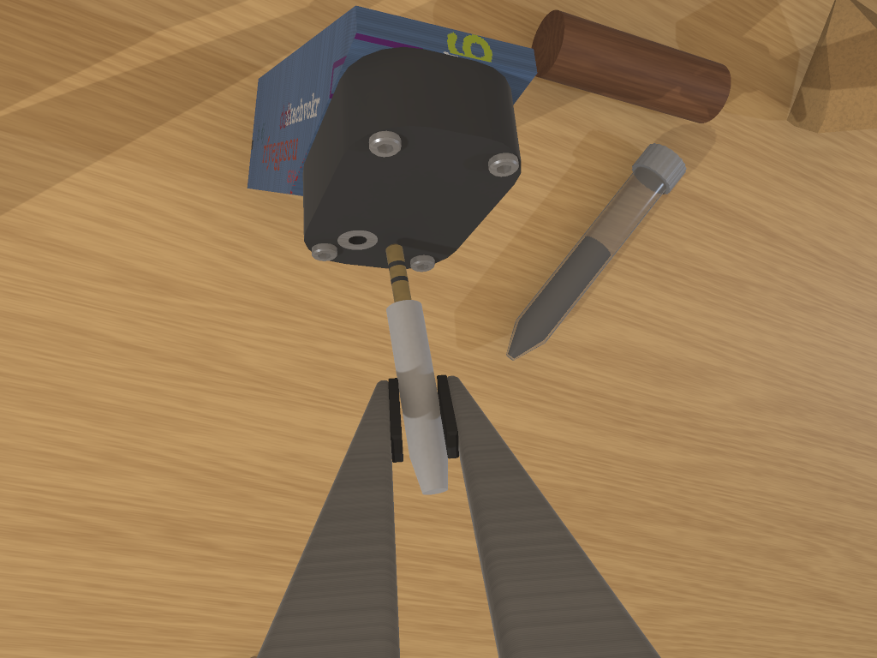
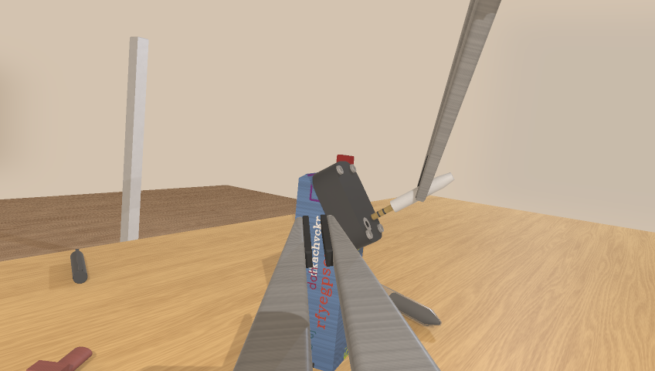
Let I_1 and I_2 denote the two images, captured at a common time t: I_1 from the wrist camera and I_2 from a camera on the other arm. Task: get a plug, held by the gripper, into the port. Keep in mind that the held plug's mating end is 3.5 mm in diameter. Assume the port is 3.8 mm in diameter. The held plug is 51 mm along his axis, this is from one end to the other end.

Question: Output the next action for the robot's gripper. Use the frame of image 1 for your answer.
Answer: Tilt the plug's back end 5 deg left, pivoting on its leading end. Move the plug 7 mm left. Then slide it straight in.
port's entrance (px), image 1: (357, 240)
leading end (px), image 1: (393, 246)
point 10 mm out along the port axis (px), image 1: (359, 284)
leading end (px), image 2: (371, 217)
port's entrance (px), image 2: (367, 224)
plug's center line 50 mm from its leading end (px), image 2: (450, 176)
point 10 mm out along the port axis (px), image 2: (382, 217)
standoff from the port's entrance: 2 mm
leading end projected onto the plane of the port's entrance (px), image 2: (369, 218)
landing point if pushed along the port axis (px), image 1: (393, 239)

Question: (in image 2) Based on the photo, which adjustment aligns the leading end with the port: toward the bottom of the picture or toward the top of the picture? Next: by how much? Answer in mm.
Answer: down, 2 mm

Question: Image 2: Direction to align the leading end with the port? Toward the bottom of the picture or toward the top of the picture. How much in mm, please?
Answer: down, 2 mm
